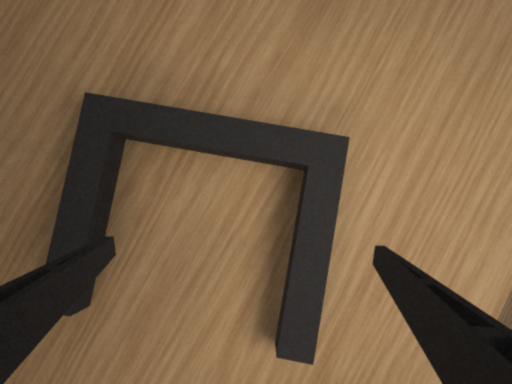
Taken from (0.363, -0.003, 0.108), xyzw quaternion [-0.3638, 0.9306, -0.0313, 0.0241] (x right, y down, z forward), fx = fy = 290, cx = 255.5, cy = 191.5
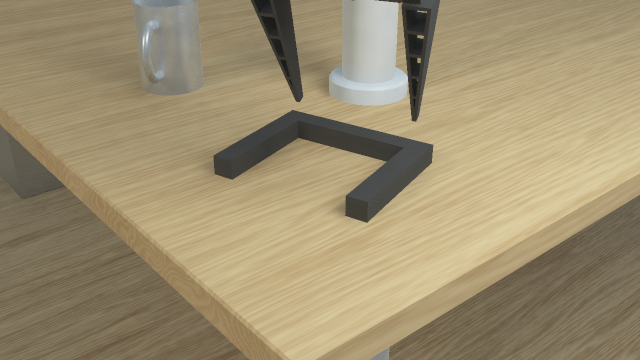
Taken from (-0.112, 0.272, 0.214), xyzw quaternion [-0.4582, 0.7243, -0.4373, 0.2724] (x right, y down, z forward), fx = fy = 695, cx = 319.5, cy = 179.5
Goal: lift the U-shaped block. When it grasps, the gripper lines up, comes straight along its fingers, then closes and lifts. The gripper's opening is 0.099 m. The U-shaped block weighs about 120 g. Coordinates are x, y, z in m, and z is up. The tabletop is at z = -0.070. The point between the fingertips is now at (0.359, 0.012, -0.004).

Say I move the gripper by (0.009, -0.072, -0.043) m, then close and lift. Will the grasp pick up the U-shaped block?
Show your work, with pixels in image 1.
Open fingertips: (235, 128) and (419, 133)
Their height above the table: 0.024 m
Way in: clear.
Between the pads: nothing. They close 0.004 m short of it.
Answer: No
